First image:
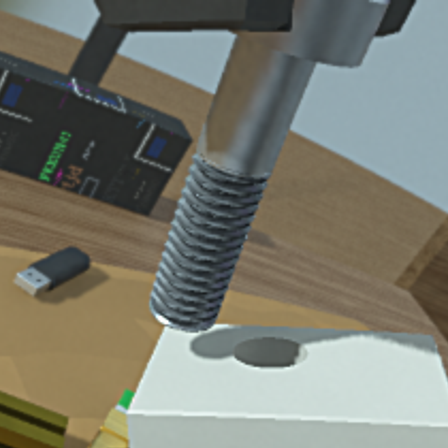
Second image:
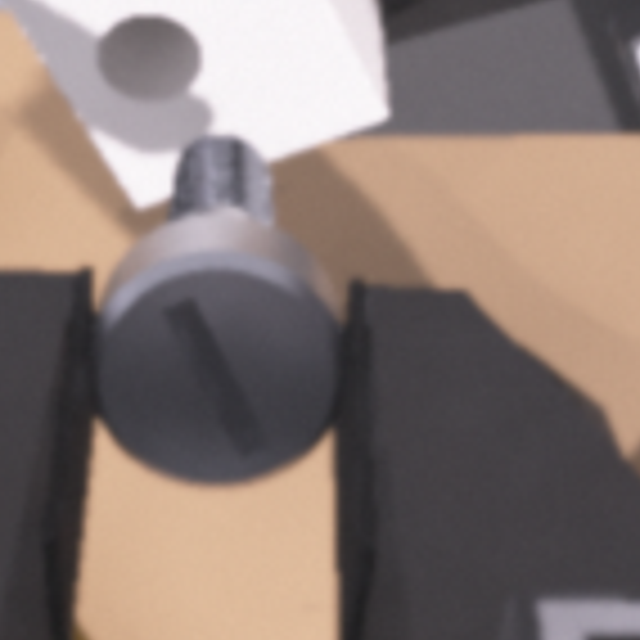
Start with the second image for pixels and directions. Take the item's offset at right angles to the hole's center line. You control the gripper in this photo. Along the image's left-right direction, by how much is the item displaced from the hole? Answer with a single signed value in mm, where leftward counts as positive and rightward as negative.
-6.5 mm

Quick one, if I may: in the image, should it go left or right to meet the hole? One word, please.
left

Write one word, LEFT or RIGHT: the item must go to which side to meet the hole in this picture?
LEFT

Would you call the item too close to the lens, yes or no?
No

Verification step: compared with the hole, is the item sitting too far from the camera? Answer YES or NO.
YES

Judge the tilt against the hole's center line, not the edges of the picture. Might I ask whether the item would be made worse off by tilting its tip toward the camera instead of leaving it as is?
No
